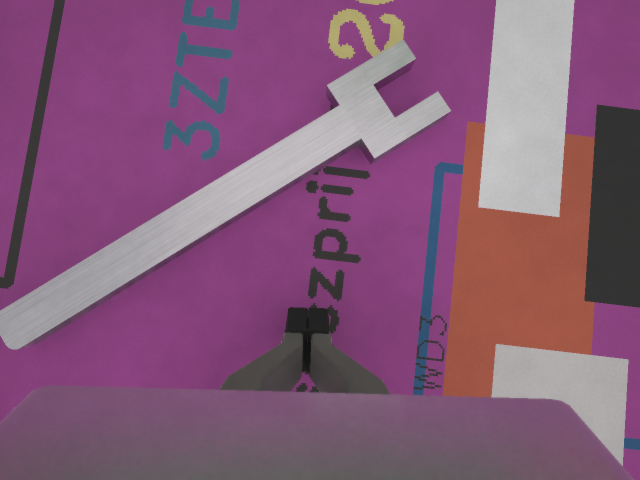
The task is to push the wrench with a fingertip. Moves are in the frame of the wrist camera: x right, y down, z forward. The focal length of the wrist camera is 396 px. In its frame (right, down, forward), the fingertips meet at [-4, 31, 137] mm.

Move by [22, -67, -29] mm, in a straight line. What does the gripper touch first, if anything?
Nothing

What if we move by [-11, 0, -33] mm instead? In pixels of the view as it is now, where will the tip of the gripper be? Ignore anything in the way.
[260, 356]

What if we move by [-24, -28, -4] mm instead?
[235, 248]
